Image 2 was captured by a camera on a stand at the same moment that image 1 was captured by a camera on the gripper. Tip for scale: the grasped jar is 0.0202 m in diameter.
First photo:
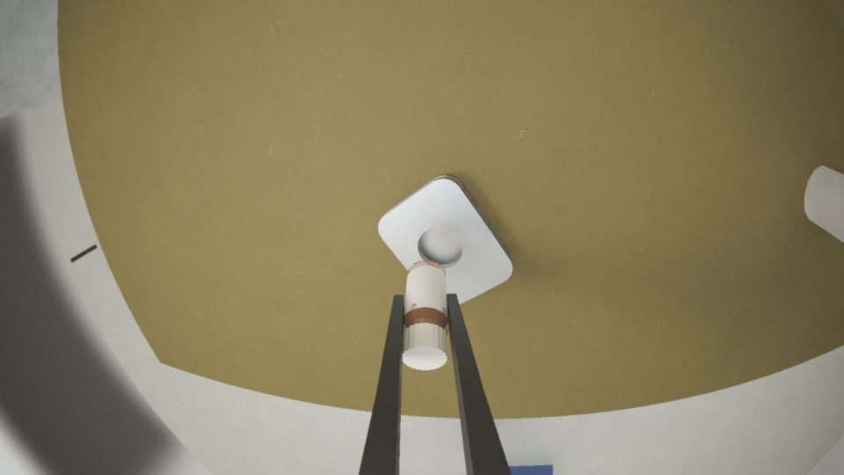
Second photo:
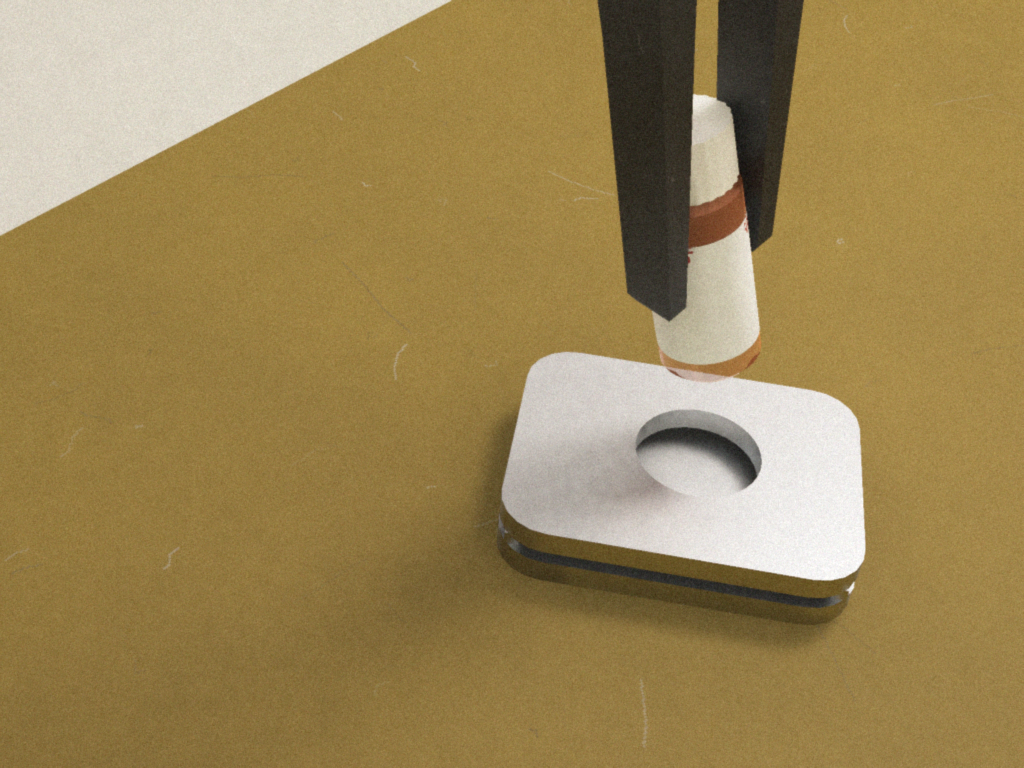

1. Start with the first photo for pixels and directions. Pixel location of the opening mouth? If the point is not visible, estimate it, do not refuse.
(439, 248)

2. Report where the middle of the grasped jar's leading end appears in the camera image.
(427, 272)

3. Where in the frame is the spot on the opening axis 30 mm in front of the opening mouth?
(430, 274)

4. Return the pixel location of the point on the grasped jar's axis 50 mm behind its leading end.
(424, 351)

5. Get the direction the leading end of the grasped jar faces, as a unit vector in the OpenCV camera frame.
[0.03, -0.60, 0.80]

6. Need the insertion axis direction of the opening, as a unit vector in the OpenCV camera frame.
[0.21, -0.40, 0.89]

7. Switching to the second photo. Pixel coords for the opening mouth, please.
(698, 451)

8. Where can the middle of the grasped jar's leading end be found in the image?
(711, 356)

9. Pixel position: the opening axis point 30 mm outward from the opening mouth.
(724, 340)

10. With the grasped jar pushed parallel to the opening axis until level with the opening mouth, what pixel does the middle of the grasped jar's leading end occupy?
(693, 434)

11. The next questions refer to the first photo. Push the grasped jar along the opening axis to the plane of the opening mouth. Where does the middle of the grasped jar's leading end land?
(434, 254)

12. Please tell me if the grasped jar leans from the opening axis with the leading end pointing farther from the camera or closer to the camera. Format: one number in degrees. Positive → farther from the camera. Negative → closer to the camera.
-9

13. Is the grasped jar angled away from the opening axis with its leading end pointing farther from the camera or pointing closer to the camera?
closer

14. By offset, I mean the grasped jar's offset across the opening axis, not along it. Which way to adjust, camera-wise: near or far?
Near.

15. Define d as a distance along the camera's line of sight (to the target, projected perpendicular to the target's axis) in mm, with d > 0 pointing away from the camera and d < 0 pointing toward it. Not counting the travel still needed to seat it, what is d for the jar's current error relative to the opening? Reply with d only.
5.0

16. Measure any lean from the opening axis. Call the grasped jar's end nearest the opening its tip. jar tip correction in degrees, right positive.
13

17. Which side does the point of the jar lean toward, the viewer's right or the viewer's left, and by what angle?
The viewer's left, 13°

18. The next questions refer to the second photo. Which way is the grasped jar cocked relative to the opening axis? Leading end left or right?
right

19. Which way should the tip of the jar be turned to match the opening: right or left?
Left
